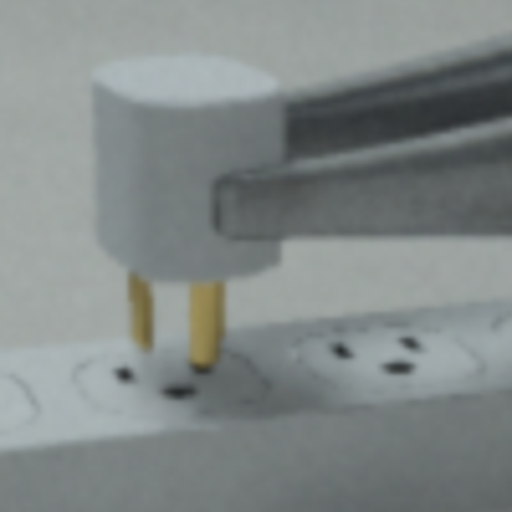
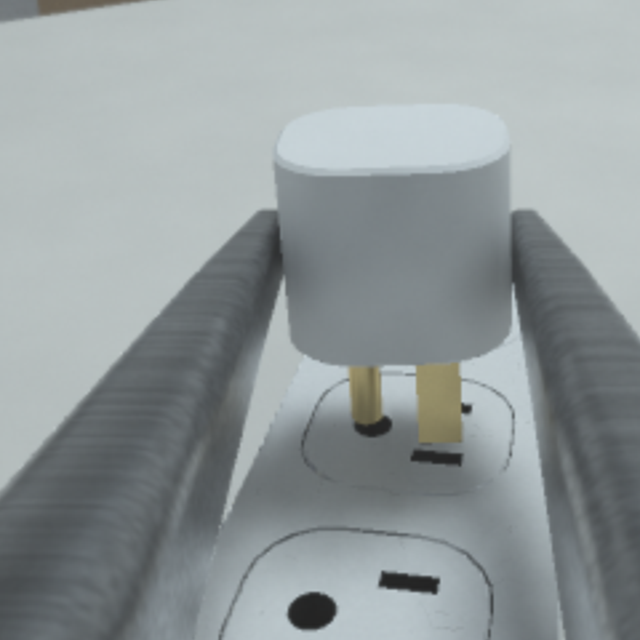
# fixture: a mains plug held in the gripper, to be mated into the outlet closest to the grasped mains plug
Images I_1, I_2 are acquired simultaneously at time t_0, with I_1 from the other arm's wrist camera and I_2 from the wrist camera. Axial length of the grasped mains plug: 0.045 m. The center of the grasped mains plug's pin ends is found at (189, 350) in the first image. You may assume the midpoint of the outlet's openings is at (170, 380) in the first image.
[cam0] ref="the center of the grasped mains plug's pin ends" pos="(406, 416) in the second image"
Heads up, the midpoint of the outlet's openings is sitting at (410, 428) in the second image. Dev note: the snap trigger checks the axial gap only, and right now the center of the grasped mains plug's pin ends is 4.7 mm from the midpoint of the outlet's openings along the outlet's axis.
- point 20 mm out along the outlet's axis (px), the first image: (167, 262)
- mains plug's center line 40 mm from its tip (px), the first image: (187, 111)
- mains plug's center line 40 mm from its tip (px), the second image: (393, 170)
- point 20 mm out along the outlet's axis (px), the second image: (409, 315)
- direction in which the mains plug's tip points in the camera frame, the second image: [0.04, 0.94, 0.35]
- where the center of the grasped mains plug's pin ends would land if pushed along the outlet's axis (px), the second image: (406, 442)
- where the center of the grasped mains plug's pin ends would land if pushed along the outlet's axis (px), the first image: (190, 378)

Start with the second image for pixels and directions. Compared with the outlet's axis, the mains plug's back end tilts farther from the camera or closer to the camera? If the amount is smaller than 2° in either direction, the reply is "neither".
neither

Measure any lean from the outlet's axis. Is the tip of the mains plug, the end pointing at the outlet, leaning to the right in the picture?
Yes

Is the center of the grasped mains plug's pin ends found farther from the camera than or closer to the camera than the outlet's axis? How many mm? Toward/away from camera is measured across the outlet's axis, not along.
closer, 3.4 mm

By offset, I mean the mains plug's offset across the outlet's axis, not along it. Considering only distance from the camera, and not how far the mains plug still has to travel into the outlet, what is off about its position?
It is too close to the camera

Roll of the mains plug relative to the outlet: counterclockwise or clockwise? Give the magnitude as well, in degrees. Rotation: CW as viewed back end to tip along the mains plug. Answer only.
counterclockwise, 8.7°

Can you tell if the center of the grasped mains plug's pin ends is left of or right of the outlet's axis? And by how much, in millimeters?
left, 0.6 mm

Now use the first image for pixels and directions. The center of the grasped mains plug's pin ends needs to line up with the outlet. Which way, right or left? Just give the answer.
left

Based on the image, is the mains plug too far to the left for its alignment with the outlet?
No
